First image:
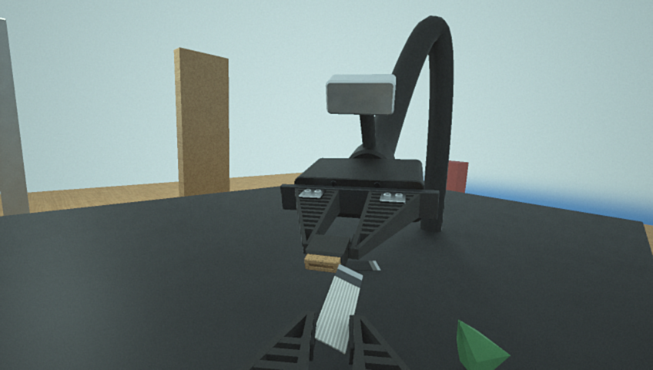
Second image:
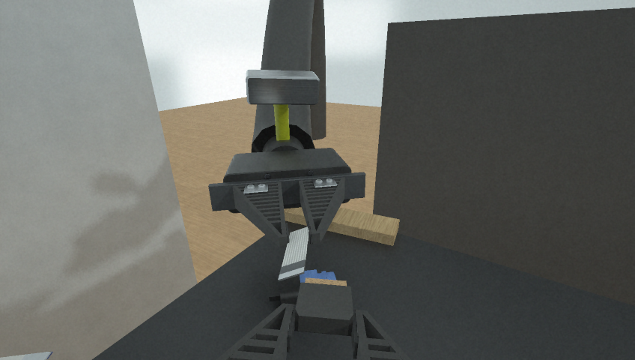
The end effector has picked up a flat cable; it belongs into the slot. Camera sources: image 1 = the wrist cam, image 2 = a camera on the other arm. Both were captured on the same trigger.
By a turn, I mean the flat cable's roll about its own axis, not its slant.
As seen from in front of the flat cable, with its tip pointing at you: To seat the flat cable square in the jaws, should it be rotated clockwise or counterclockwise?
clockwise
